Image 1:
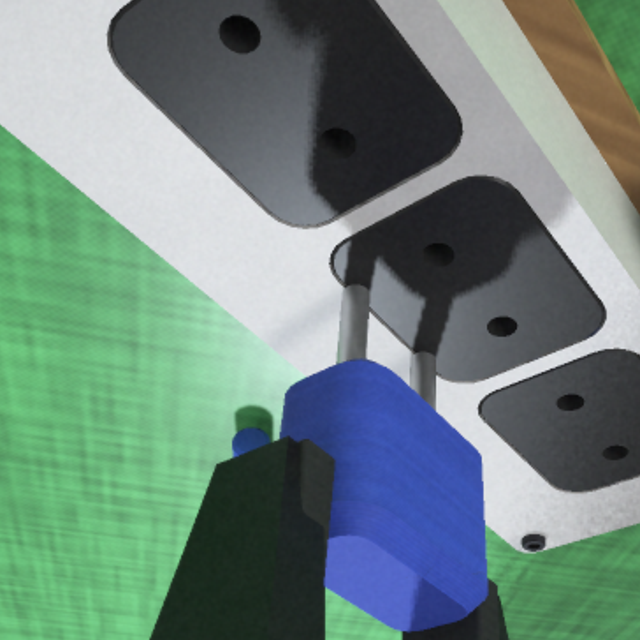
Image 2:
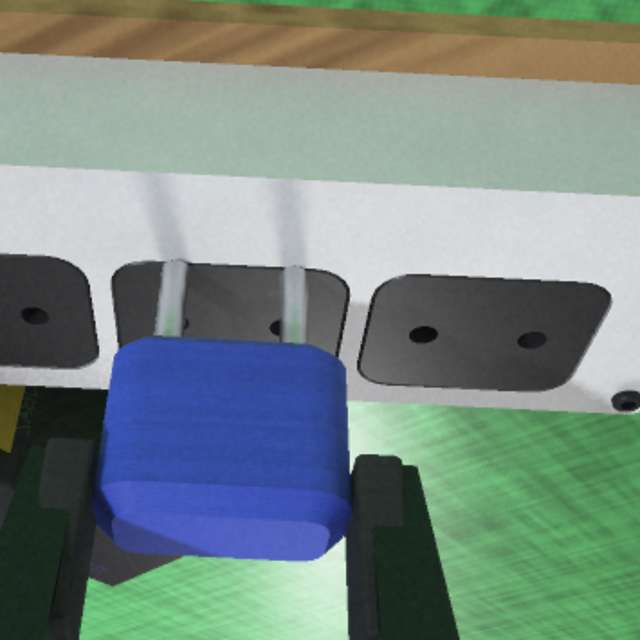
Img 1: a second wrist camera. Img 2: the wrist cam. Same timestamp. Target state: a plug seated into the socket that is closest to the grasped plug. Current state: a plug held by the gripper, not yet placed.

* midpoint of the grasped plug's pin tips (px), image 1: (391, 326)
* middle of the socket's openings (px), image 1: (471, 292)
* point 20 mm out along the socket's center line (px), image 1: (474, 394)
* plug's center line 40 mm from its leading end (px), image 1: (382, 547)
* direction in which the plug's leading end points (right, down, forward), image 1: [0.02, -0.77, 0.64]
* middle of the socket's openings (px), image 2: (229, 325)
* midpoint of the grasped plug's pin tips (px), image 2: (235, 269)
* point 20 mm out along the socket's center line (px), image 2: (223, 424)
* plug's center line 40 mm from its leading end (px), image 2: (222, 496)
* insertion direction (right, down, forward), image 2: [0.03, -0.77, 0.63]
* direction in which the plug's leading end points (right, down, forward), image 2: [0.03, -0.78, 0.63]
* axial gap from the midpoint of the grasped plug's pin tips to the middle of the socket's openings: 0.2 mm
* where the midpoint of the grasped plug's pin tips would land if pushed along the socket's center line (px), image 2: (235, 269)
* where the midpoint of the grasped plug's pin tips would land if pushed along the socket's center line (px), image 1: (391, 325)
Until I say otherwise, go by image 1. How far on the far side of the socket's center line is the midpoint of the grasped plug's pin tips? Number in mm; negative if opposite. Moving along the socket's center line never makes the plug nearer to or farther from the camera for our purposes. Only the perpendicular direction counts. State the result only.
7.8
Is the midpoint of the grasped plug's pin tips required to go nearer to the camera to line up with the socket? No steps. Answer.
yes
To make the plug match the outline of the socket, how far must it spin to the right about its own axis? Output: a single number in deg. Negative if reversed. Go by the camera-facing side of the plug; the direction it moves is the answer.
-1
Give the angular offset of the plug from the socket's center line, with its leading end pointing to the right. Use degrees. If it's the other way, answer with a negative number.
0
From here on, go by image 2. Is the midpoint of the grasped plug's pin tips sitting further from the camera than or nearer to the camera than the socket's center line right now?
nearer
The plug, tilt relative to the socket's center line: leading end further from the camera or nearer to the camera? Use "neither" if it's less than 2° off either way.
neither
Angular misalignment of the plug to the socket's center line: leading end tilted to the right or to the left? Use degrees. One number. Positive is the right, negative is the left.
0
